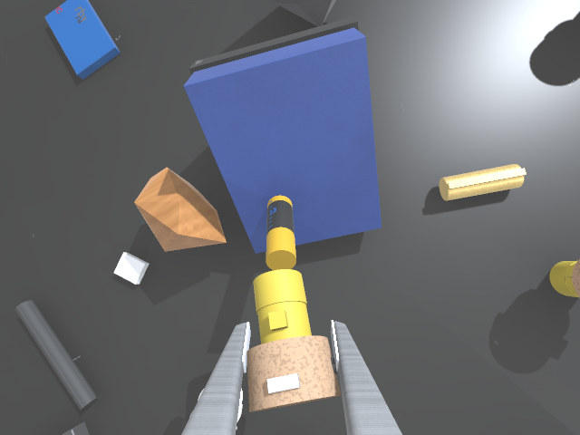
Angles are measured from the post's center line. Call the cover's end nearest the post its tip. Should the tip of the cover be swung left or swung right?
It should be swung right.

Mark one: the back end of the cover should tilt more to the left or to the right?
left

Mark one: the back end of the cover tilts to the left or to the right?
right

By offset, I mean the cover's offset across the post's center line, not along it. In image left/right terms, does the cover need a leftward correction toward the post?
No

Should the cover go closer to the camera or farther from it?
Farther

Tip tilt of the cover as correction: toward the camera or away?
As correction, the tip should be tilted 21° away from the camera.

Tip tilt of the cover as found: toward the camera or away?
As found, the tip is tilted 21° toward the camera.
